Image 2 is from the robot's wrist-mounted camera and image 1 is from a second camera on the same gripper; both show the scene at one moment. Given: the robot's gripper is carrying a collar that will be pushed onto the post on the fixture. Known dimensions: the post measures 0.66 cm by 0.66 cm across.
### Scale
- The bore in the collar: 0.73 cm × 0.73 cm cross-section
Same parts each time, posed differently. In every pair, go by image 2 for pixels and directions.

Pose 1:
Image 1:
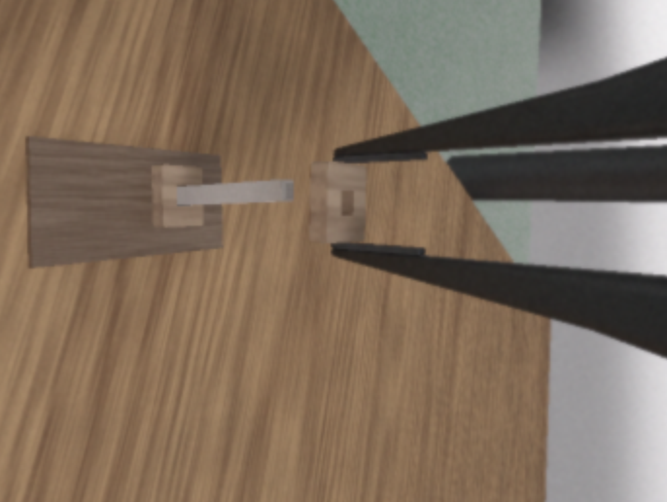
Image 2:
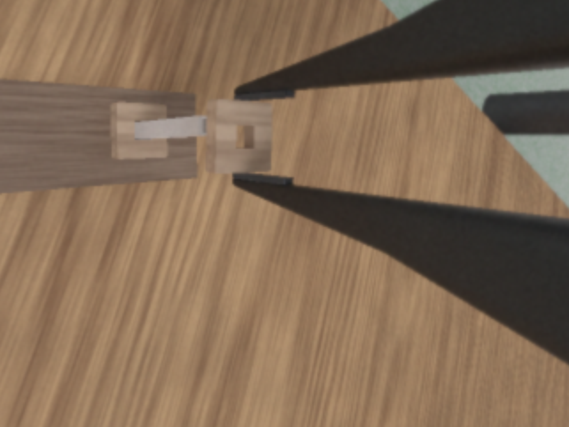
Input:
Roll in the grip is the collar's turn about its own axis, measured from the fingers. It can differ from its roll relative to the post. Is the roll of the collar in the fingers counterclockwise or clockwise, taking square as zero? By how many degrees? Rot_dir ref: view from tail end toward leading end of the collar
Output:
0.0 deg
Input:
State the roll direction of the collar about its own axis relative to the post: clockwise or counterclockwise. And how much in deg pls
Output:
clockwise, 1.1 deg
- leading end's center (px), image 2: [234, 136]
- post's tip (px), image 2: [208, 125]

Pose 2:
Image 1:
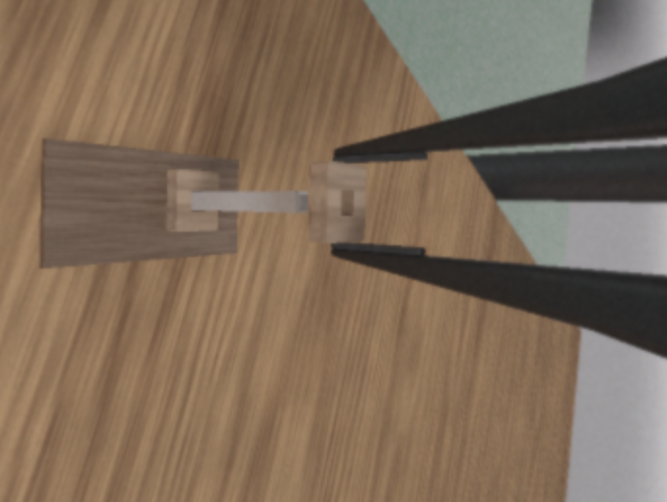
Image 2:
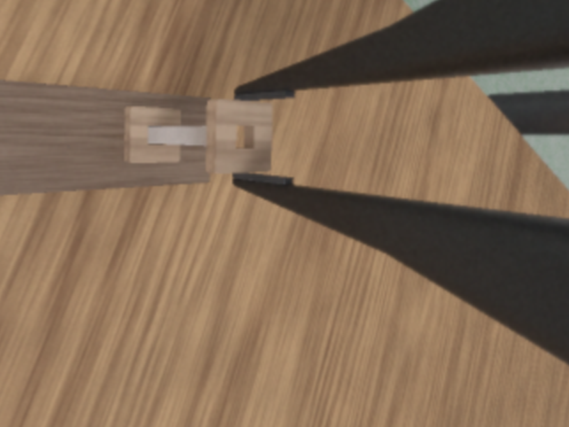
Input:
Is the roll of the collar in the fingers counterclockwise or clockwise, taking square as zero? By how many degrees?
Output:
0.0 deg
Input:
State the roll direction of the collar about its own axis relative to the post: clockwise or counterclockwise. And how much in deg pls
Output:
0.0 deg
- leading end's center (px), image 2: [234, 136]
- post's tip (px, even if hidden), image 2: [219, 136]

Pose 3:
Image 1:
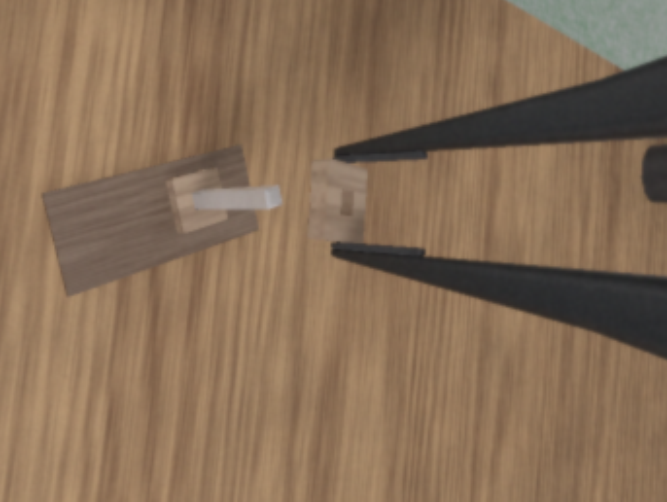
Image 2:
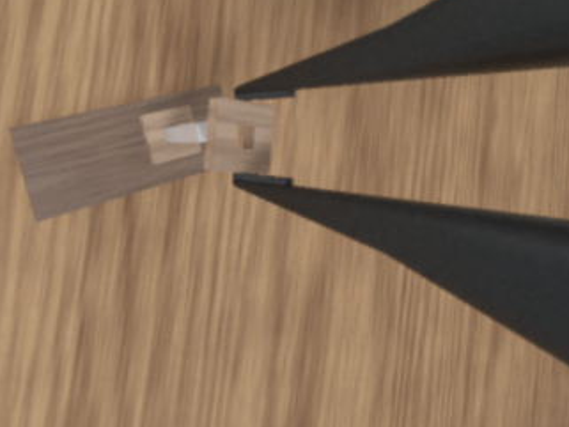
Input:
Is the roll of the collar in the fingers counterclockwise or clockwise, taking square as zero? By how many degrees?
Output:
clockwise, 4.2 deg
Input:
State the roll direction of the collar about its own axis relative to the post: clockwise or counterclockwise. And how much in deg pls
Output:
clockwise, 19.1 deg
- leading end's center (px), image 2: [234, 136]
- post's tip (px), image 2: [206, 131]

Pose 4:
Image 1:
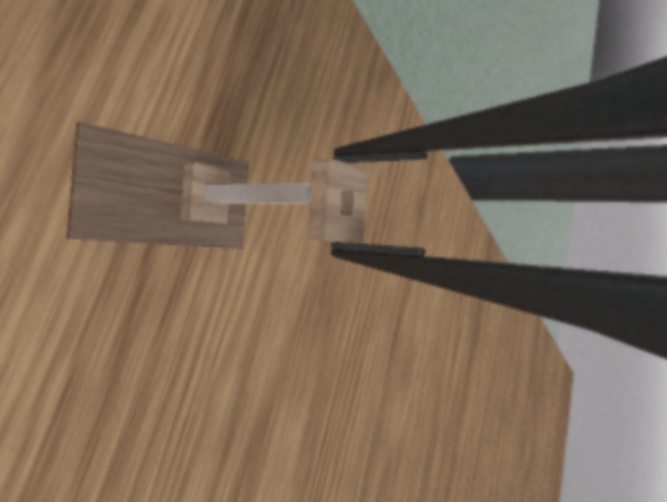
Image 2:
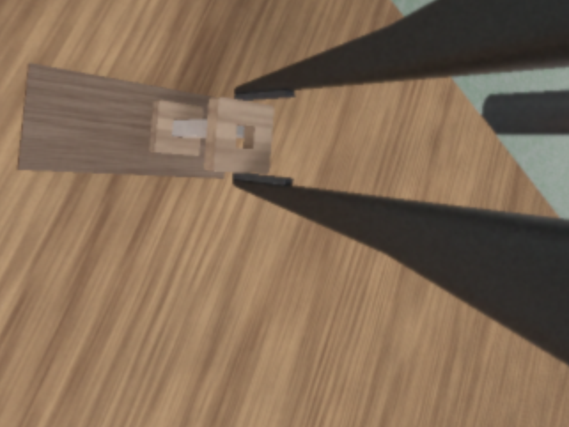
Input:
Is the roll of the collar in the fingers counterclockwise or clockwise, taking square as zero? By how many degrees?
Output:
clockwise, 3.7 deg
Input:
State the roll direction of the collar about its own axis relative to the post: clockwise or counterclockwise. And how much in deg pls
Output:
counterclockwise, 0.8 deg
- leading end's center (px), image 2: [234, 136]
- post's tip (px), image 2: [242, 128]

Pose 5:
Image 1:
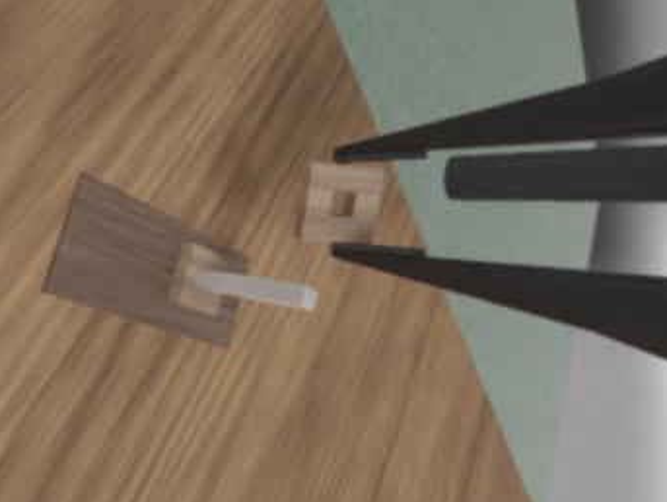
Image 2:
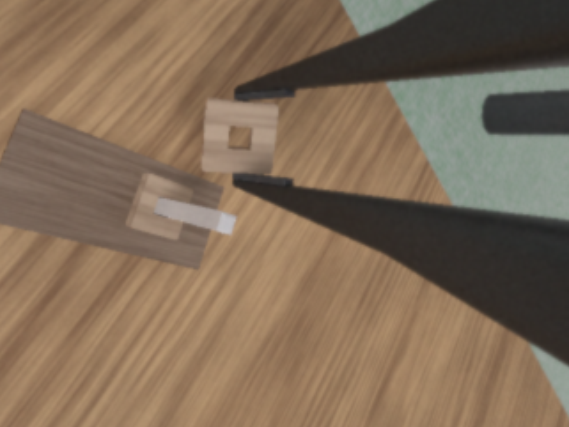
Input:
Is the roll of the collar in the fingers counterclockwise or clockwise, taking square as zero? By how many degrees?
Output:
clockwise, 2.7 deg
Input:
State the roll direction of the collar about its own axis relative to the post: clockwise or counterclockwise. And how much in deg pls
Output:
counterclockwise, 20.3 deg
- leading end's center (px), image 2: [238, 135]
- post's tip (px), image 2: [228, 223]

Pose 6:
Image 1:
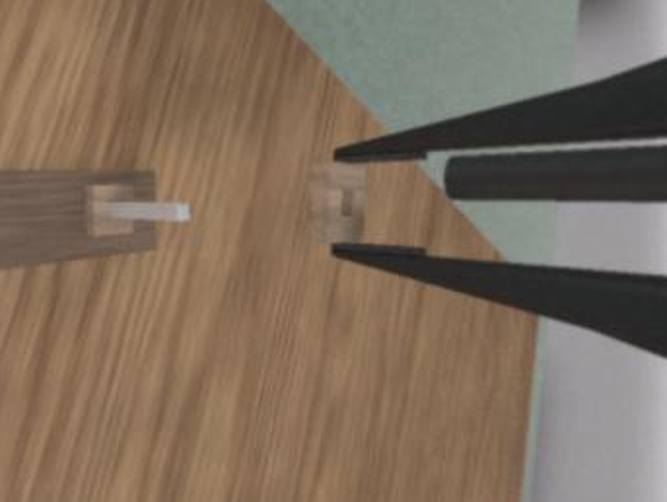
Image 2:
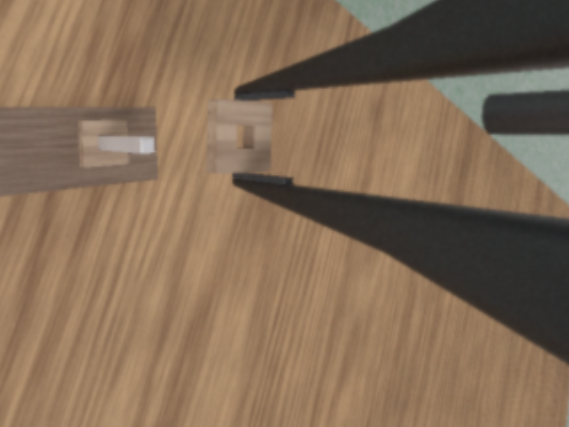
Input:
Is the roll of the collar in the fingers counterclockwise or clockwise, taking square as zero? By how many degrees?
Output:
0.0 deg
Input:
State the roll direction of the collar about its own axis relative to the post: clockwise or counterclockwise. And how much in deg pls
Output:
clockwise, 3.0 deg
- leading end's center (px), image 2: [234, 136]
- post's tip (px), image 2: [148, 145]
